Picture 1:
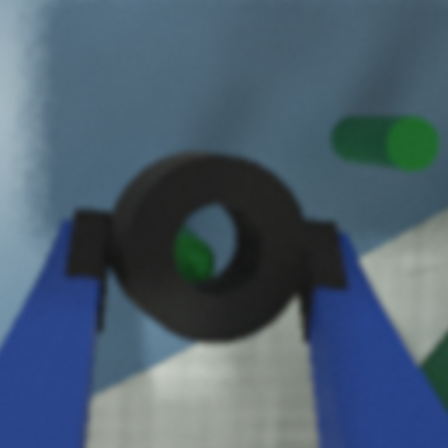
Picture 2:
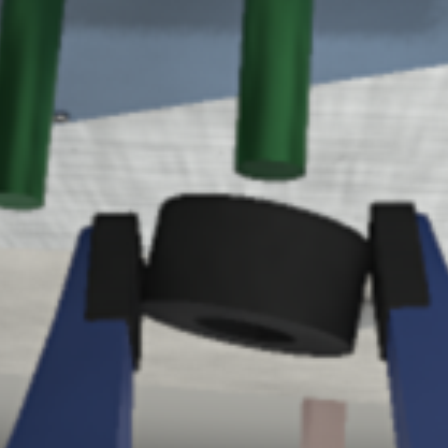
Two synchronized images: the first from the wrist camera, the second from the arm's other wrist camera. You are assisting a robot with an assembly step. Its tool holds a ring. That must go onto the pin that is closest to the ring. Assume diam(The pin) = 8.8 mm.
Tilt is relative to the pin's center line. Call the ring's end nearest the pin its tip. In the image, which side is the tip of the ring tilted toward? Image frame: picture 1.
Left
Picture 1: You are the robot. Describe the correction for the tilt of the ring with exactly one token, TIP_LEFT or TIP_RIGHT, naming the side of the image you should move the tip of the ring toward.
TIP_RIGHT
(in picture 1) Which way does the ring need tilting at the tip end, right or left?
Right
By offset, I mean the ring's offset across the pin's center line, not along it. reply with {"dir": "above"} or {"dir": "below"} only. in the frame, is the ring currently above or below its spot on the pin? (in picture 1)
{"dir": "above"}
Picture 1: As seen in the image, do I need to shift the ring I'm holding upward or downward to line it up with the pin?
downward
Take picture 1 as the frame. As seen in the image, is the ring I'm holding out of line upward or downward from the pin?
upward
